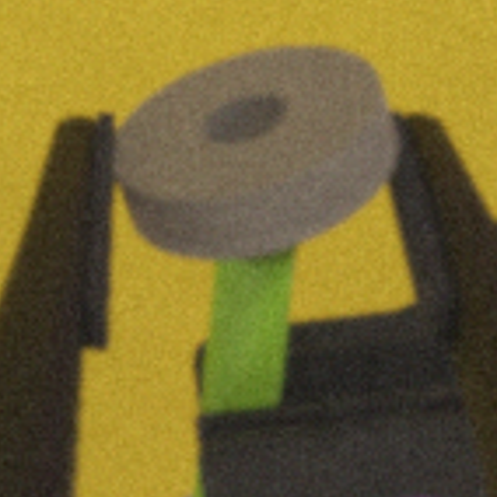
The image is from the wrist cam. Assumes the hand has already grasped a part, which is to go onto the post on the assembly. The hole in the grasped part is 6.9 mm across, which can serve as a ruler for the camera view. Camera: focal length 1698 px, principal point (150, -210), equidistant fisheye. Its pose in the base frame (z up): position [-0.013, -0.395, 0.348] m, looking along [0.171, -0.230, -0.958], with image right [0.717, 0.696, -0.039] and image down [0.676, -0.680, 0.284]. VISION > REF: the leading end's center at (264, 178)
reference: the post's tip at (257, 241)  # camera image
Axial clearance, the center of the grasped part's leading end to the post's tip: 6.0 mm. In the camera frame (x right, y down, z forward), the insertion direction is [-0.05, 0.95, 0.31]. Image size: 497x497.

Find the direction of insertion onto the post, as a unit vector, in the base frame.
[0.66, -0.75, -0.03]

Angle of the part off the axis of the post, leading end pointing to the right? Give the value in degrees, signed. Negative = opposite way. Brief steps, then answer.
Leading end at (264, 178)
10 mm back along its center line: (228, 70)
If it were straight, that would be at (275, 65)
The difference has a component of 45.8 px to the left
At about 13.36 px/mm, that's 45.8 / 13.36 = 3.4 mm
Its back end leans asin(3.4 / 10) = 20° that way, so its leading end points to the right
Answer: 20

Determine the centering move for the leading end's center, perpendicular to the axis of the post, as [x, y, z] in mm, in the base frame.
[0.0, 0.0, -0.1]
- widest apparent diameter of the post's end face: 81 px
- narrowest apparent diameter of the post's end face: 44 px
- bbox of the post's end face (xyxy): [216, 220, 297, 264]
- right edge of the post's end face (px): (297, 245)
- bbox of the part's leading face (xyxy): [132, 104, 399, 263]
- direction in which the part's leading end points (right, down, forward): [0.29, 0.91, 0.29]
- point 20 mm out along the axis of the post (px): (279, 16)
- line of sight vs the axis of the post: 57°
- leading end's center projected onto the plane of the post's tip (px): (257, 242)
